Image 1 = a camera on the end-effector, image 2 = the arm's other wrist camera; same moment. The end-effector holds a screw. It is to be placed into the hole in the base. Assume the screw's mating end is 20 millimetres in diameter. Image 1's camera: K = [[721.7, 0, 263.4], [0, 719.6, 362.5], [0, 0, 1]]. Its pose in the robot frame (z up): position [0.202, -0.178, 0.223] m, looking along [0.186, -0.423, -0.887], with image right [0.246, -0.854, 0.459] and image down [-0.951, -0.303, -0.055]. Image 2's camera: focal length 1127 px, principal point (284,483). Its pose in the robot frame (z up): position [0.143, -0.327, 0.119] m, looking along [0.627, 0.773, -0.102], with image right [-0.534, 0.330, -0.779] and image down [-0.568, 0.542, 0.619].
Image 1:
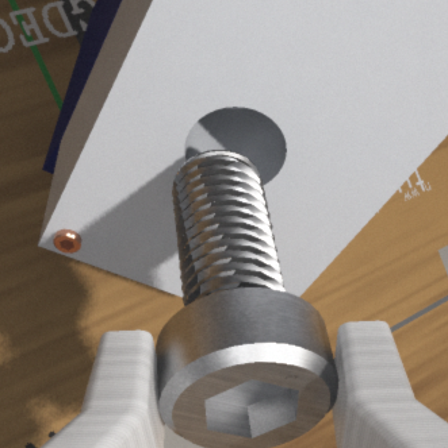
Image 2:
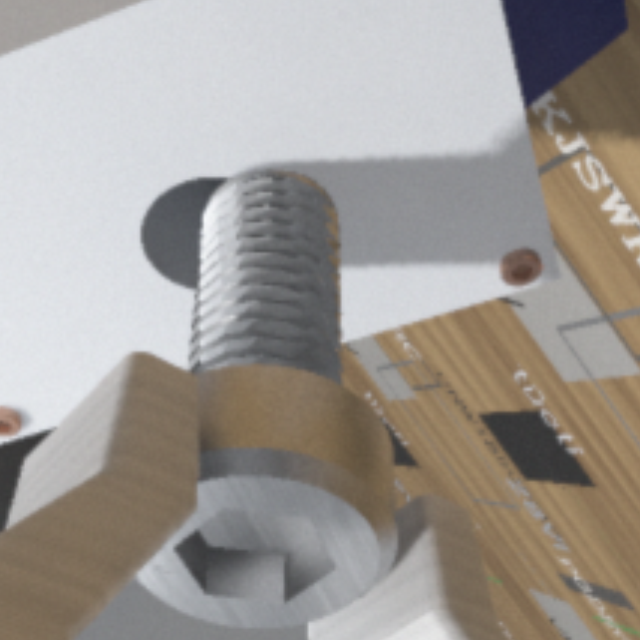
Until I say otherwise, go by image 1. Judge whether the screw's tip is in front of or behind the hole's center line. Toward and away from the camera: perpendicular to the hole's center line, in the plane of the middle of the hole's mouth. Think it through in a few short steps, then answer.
Image 1: tip at (217,184), hole at (235,152)
Image 2: tip at (271,222), hole at (214,237)
Let g be the gap along the axis, d the offset away from image 1's camera, and s the offset to the right in image 1
s ≈ -4.1 mm
In image 1 it looks 6.9 mm out along the axis: 0.59 g + 0.81 d + 0.02 s = 6.9
In image 2 it looks -1.9 mm out along the axis: 0.65 g - 0.58 d - 0.49 s = -1.9
Solving: g = 1.0 mm, d = 7.9 mm
Answer: behind

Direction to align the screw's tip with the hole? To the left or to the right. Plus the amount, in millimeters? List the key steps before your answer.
Tip at (217,184), hole at (235,152)
Gap along the axis ≈ 1.1 mm
Pushed straight in, it lands at (217,181)
Its miss has a component of 18.9 px to the left
Scale that way ≈ 4.65 px/mm
Offset = 18.9 / 4.65 = 4.1 mm
Answer: 4.1 mm right

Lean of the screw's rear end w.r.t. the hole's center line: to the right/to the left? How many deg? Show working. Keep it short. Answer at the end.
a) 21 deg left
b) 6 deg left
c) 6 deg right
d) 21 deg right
Tip at (217,184)
50 mm back along its center line: (245,365)
If it were straight, that would be at (216,367)
The difference has a component of 28.7 px to the right
At about 5.66 px/mm, that's 28.7 / 5.66 = 5.1 mm
Its rear end leans asin(5.1 / 50) = 6° that way, so its tip points to the left
Answer: c
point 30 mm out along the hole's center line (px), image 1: (237,251)
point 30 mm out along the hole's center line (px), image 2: (219,392)
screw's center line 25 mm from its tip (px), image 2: (265,341)
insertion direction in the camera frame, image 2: [-0.06, -0.80, 0.60]
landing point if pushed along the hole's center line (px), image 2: (271,217)

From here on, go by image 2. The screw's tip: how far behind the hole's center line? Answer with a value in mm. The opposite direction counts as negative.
-3.1

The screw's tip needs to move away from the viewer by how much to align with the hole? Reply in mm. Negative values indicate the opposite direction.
+3.1

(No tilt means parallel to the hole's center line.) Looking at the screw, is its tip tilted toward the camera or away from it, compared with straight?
away

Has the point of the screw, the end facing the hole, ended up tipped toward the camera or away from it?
Away from it
